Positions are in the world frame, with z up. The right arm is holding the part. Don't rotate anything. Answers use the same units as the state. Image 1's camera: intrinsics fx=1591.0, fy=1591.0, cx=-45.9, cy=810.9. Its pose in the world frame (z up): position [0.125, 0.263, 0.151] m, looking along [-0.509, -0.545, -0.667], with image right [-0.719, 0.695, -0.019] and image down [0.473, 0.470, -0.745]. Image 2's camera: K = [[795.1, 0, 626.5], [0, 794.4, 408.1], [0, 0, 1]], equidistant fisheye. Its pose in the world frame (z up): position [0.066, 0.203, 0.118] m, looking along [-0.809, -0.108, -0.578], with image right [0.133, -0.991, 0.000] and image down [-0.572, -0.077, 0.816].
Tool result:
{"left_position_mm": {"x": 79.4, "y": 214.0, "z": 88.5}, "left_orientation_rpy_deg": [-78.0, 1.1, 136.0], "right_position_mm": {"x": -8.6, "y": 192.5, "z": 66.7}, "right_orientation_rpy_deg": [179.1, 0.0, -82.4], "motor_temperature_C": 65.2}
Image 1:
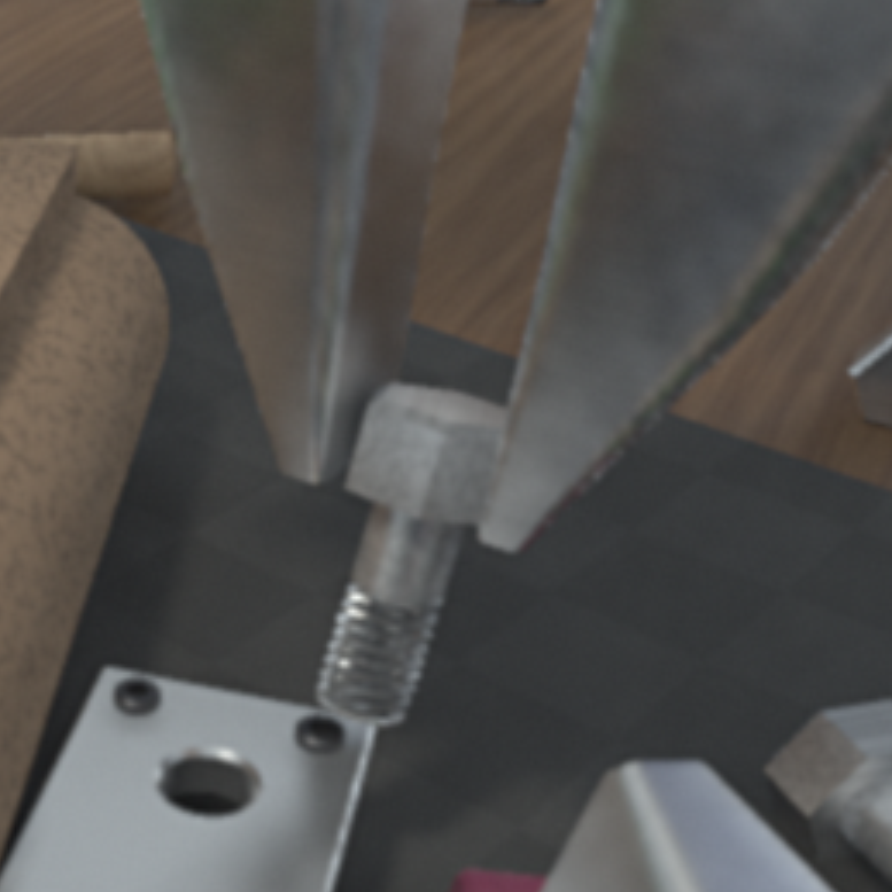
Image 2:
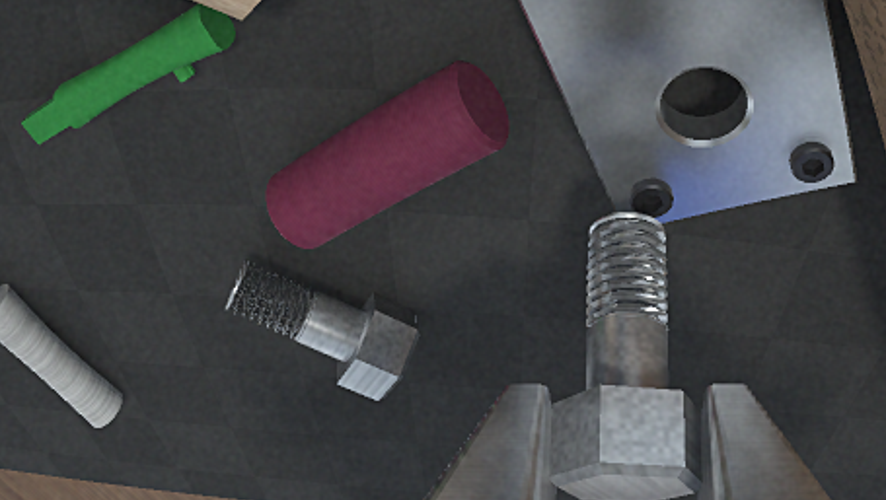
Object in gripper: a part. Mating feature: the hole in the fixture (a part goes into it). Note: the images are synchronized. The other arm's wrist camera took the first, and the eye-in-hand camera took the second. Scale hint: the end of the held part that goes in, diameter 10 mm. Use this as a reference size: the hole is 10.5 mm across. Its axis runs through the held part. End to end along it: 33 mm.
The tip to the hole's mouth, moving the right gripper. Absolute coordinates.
{"x": 8.3, "y": 185.6, "z": 62.1}

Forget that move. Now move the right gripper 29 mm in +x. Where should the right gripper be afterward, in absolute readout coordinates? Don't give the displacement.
{"x": 20.4, "y": 192.5, "z": 66.7}
